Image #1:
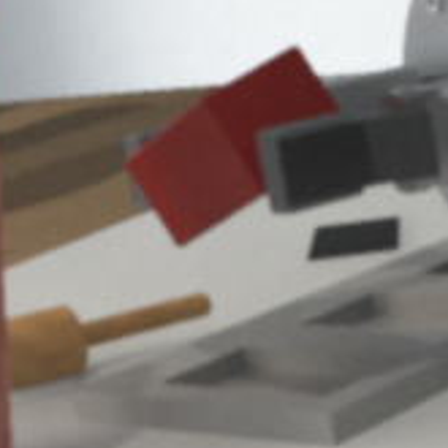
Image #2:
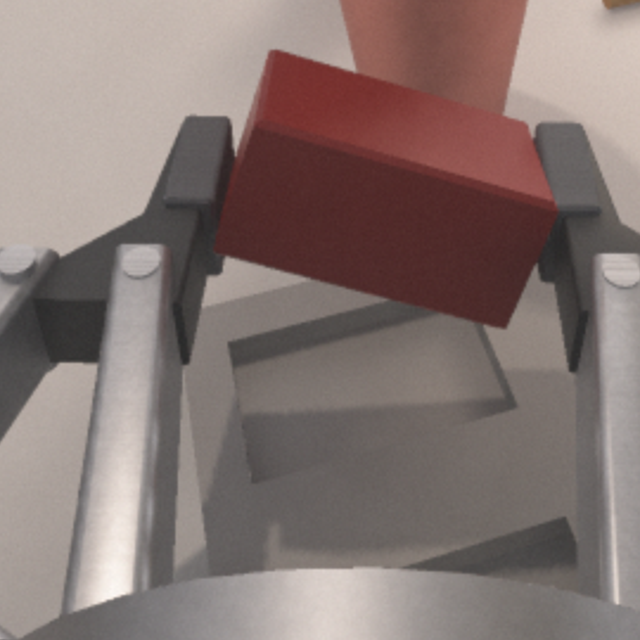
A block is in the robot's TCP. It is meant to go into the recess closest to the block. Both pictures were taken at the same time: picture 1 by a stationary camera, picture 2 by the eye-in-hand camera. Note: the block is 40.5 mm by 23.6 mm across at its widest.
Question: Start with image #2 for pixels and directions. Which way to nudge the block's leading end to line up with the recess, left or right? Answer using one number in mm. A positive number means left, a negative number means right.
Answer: +0.4

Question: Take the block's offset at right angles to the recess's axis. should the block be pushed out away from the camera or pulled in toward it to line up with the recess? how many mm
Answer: pushed out away from the camera, 2.4 mm

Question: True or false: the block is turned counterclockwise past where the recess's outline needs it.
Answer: False

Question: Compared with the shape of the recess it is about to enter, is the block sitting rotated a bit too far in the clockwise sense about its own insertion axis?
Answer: Yes

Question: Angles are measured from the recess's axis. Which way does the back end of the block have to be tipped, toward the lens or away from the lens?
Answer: Toward the lens

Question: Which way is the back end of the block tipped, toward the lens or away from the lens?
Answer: Away from the lens
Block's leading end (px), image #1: (264, 194)
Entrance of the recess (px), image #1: (282, 370)
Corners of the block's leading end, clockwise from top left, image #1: (183, 246), (264, 193), (351, 138), (265, 195)
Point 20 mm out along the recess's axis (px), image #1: (267, 270)
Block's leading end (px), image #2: (359, 244)
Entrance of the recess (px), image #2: (367, 373)
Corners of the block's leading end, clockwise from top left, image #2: (237, 168), (478, 235), (497, 328), (218, 254)
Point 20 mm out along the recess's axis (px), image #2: (361, 295)
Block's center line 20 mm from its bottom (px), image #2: (405, 124)
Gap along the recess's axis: 34.4 mm
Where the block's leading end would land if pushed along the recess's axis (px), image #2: (370, 386)
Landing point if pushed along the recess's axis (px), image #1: (291, 366)
